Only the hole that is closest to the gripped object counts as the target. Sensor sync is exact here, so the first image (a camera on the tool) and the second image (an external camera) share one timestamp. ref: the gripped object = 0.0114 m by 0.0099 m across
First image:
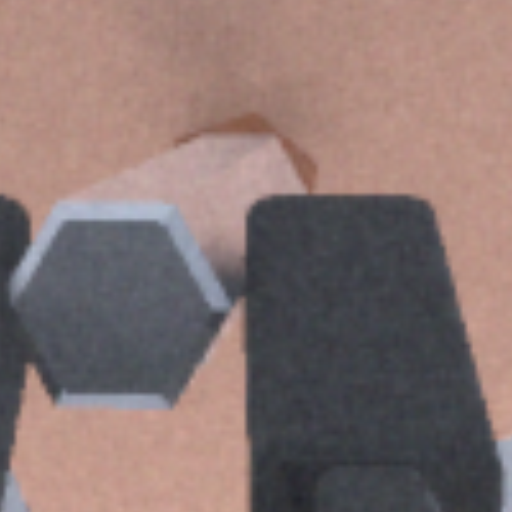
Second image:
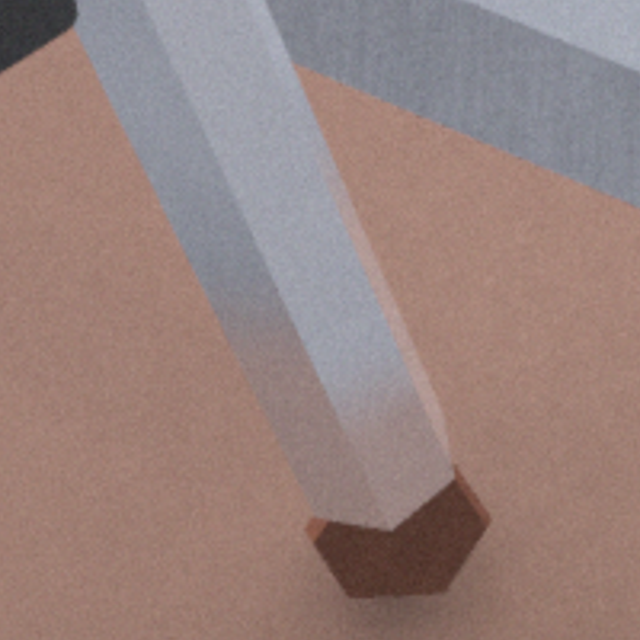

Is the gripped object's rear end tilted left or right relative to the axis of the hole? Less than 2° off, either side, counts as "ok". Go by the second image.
Left
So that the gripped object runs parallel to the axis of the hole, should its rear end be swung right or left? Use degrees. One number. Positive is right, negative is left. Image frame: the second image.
8
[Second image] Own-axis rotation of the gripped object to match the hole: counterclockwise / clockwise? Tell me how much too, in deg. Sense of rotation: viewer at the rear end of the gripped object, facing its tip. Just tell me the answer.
20° counterclockwise
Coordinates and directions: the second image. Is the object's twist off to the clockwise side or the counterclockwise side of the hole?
clockwise
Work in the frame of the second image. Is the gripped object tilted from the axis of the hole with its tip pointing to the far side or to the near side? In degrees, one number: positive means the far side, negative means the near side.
-7
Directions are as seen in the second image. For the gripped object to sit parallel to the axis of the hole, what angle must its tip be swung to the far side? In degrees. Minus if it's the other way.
7
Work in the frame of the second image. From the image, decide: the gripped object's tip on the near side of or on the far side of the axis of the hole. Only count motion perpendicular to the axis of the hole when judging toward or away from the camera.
Far side
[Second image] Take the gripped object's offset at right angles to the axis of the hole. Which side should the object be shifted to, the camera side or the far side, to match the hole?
The camera side, 0.8 mm.
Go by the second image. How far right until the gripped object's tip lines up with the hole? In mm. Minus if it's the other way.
0.3
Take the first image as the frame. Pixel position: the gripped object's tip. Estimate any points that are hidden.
(239, 200)
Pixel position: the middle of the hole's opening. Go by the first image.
(239, 191)
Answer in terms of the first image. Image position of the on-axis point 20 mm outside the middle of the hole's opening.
(232, 258)
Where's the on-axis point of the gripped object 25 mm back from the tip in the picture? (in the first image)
(207, 227)
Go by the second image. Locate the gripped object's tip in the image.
(383, 472)
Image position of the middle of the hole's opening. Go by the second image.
(398, 524)
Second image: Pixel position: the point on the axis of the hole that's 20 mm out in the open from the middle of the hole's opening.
(365, 373)
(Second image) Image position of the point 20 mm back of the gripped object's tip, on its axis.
(302, 297)
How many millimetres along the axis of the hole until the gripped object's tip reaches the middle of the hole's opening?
6.0 mm
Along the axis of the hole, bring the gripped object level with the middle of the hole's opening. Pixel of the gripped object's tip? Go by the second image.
(392, 516)
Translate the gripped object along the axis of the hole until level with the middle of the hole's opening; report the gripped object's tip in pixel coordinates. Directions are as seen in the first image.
(241, 181)
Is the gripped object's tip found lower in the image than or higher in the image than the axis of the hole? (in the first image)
Higher
